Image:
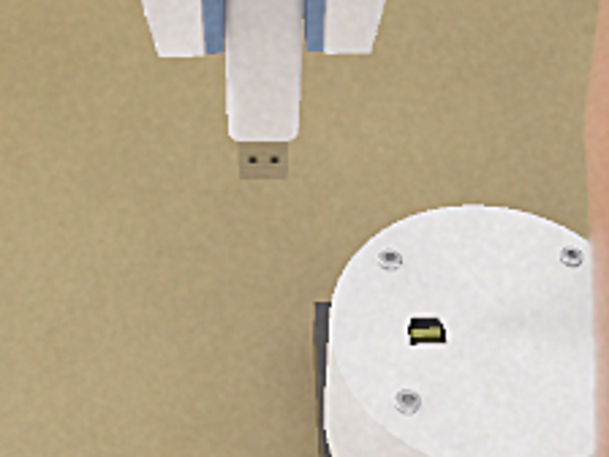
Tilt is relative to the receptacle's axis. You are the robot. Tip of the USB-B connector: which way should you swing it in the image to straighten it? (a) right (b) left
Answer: a
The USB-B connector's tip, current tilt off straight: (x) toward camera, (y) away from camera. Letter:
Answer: y
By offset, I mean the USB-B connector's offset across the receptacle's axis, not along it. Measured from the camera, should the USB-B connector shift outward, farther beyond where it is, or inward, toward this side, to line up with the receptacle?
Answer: Outward
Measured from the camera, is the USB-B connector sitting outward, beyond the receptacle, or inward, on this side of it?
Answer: Inward
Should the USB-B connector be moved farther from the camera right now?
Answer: Yes
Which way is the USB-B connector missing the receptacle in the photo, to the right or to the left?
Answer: It's missing it to the left.
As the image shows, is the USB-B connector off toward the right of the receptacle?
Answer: No
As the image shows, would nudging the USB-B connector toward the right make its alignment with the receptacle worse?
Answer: No
